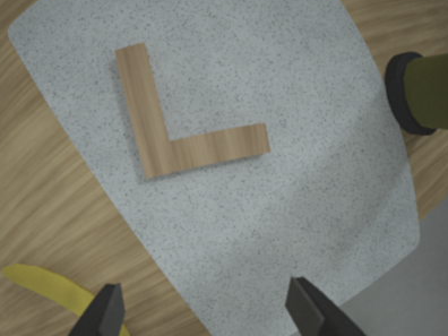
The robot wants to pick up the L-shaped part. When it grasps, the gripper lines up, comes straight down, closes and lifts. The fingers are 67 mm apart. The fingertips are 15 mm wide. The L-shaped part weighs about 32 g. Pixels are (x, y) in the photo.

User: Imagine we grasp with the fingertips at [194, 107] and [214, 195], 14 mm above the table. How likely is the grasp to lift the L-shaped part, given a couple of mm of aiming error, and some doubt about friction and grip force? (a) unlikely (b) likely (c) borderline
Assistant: c
